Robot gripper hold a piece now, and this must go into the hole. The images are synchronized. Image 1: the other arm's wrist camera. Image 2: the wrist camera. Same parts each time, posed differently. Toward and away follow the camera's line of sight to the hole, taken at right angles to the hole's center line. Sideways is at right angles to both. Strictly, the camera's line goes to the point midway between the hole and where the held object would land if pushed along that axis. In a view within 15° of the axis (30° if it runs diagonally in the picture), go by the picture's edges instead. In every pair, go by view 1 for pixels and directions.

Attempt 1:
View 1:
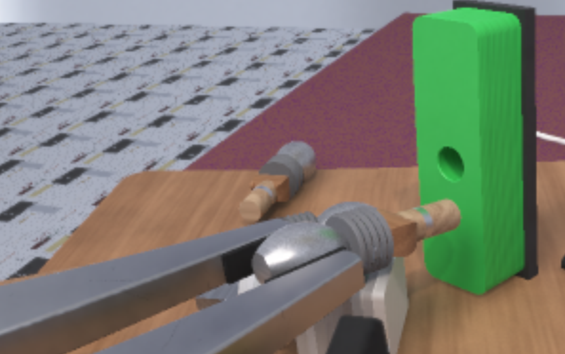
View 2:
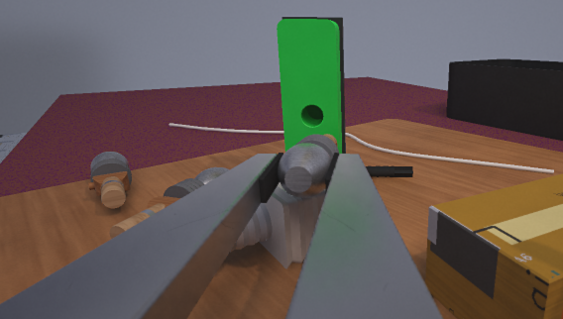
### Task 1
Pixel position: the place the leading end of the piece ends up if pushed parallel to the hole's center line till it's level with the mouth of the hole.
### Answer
(471, 204)

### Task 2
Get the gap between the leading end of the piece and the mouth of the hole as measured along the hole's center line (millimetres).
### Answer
10.5 mm

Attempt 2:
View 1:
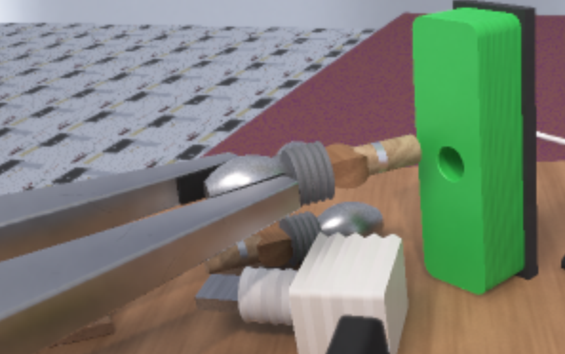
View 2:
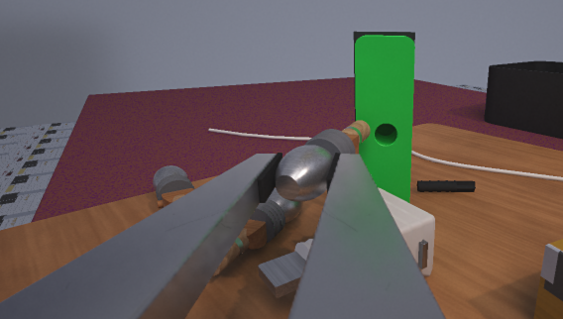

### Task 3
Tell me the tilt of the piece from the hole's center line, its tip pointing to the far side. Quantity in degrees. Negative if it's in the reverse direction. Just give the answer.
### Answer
-16

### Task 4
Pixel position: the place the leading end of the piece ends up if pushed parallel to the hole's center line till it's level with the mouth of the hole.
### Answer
(422, 146)

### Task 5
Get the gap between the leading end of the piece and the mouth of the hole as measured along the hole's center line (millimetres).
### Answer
3.9 mm
